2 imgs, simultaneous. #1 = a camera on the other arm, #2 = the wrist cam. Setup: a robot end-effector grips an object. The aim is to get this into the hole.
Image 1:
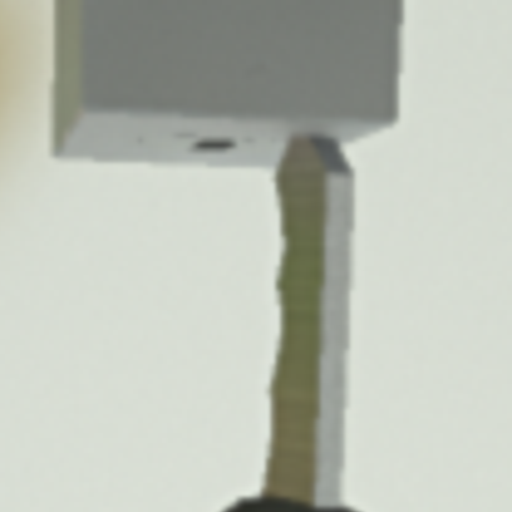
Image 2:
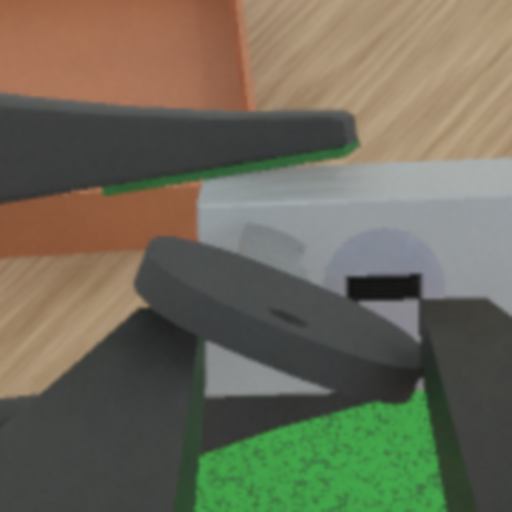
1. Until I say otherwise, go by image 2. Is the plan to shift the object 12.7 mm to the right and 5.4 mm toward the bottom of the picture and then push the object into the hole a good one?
Not yet. Twist the object 24° anticlockwise, as seen from its back end. Then make that move, and guide it straight in.
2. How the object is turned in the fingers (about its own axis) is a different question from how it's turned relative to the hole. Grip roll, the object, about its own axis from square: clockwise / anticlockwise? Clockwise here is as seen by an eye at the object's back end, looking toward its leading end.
Clockwise
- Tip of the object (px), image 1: (312, 137)
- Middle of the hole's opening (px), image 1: (214, 144)
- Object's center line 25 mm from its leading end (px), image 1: (300, 455)
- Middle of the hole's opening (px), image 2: (383, 287)
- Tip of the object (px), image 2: (275, 241)
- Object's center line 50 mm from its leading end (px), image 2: (280, 334)
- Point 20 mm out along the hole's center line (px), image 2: (396, 325)
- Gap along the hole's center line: 0.2 mm
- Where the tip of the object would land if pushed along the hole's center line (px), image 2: (275, 240)
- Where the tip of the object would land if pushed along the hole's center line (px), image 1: (312, 134)
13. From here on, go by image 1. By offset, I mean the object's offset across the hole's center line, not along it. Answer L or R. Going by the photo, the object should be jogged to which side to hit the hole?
L
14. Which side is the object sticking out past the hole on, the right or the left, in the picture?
right
